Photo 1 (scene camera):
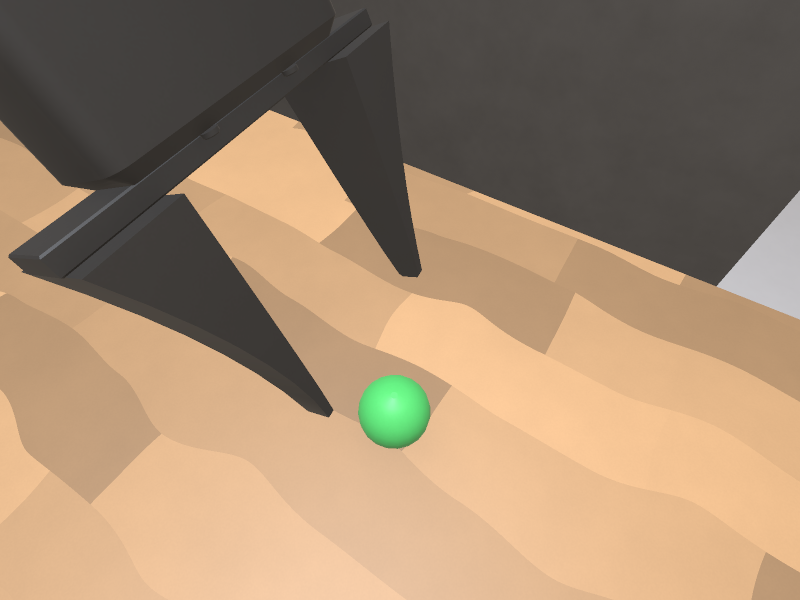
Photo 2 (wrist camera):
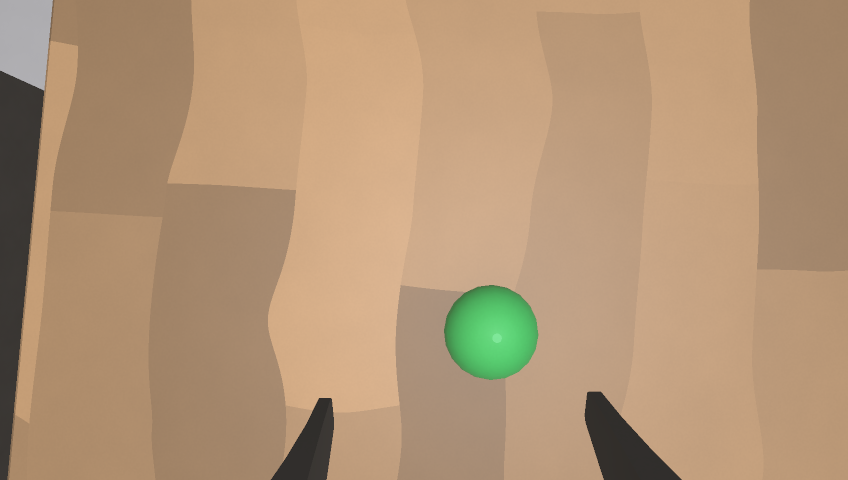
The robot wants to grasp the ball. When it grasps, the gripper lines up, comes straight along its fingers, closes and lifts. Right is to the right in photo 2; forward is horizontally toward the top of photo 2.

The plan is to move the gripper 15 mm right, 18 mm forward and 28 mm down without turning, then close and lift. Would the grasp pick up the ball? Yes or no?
Yes
